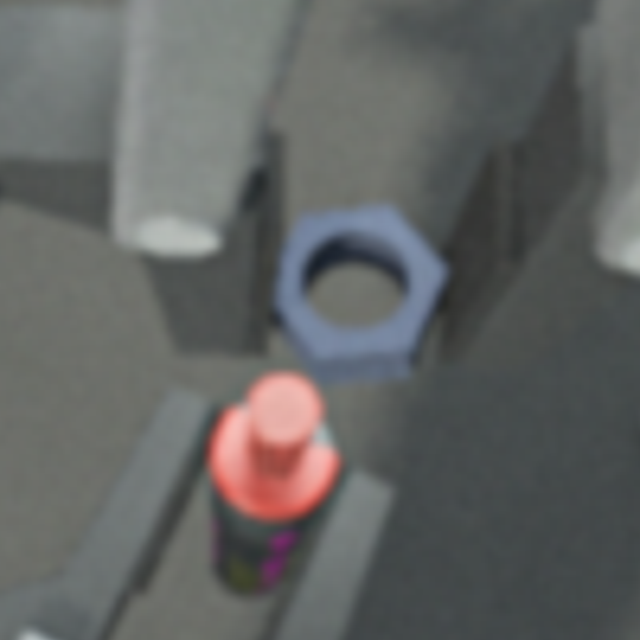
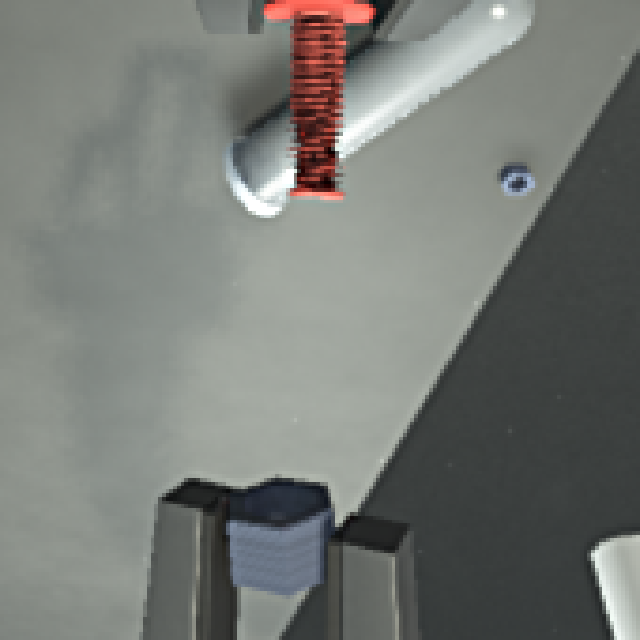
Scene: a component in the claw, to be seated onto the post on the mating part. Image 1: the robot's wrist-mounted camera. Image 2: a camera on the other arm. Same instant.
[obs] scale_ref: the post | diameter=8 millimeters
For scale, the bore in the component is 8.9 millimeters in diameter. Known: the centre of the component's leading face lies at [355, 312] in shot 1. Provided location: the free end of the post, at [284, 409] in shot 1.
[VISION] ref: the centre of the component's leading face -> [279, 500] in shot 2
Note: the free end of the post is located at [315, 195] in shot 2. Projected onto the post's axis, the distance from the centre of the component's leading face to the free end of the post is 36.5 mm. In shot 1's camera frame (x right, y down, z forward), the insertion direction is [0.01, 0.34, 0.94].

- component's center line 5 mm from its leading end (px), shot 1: [355, 289]
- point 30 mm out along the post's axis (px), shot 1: [301, 332]
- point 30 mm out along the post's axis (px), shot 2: [312, 447]
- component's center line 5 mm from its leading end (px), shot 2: [283, 545]
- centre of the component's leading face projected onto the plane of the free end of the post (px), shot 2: [286, 194]
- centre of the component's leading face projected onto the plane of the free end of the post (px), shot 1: [322, 410]
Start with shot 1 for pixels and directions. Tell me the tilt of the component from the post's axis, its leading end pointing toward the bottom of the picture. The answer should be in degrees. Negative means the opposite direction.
+6
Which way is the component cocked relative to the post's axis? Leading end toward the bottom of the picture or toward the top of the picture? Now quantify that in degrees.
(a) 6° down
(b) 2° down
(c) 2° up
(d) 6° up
a
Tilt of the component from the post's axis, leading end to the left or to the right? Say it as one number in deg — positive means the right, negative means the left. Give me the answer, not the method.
+6
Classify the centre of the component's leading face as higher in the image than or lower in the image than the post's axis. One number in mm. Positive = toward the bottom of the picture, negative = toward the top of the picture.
+0.1
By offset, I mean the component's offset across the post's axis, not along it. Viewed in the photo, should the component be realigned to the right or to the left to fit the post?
Left
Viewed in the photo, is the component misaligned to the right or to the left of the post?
Right
